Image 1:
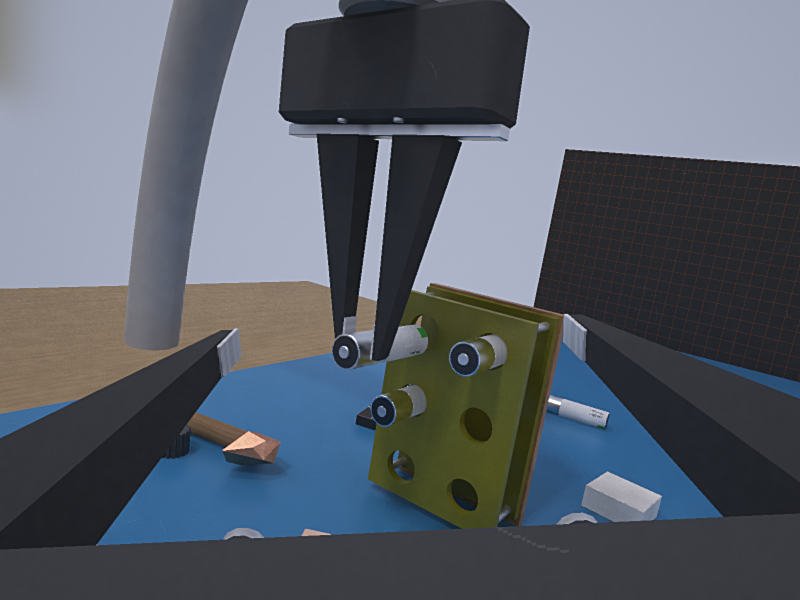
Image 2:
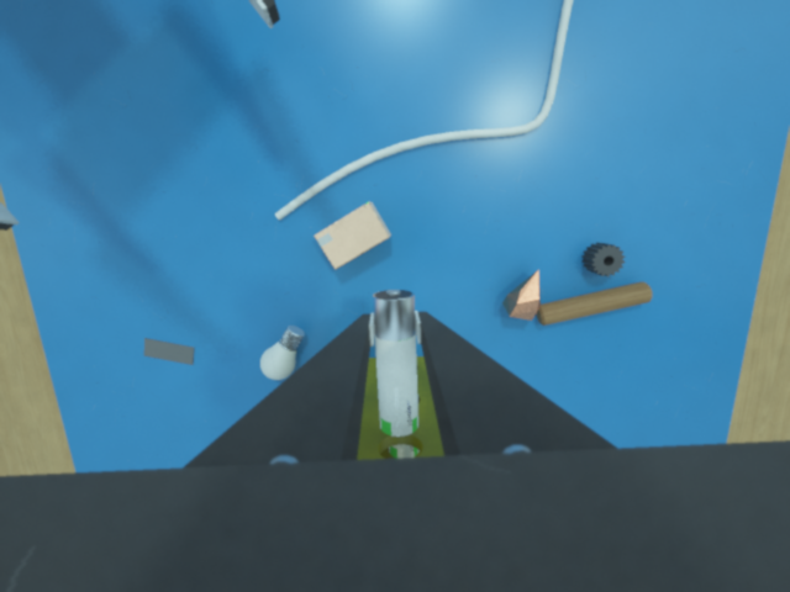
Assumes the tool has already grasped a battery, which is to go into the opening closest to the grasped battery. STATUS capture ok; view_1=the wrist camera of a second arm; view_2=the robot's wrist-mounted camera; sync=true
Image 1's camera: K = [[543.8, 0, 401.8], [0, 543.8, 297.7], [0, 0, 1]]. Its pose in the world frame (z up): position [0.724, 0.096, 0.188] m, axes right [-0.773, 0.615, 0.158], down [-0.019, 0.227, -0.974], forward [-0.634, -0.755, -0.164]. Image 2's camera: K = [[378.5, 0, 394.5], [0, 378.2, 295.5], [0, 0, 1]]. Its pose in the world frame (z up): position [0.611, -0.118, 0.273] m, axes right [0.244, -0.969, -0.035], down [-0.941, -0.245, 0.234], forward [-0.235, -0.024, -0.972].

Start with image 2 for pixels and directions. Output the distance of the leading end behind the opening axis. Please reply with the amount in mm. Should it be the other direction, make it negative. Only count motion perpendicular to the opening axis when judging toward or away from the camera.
4
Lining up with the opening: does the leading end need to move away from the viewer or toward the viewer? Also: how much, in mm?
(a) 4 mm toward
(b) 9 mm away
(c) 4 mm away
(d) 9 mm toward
a
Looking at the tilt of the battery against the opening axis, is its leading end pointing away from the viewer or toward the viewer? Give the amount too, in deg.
Away, 0.8 deg
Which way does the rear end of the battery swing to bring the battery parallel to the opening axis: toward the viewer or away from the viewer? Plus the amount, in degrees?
Away, 0.8 deg
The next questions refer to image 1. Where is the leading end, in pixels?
(415, 339)
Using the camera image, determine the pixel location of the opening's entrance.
(423, 331)
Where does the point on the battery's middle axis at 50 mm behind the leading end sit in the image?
(363, 348)
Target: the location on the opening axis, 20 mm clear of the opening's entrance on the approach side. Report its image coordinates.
(405, 334)
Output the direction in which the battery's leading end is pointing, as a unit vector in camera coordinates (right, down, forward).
[0.56, -0.03, 0.82]
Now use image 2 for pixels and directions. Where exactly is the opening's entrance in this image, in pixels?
(400, 447)
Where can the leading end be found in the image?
(399, 425)
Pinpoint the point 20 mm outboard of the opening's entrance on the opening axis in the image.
(398, 409)
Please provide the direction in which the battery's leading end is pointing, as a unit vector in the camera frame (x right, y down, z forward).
[0.04, 0.97, 0.25]
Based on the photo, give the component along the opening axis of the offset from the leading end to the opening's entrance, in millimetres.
9 mm
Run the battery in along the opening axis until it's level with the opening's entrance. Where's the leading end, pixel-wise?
(400, 441)
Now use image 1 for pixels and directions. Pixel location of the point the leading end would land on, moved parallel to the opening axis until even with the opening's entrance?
(423, 338)
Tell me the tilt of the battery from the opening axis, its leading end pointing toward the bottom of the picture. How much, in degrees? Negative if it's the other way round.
0.8
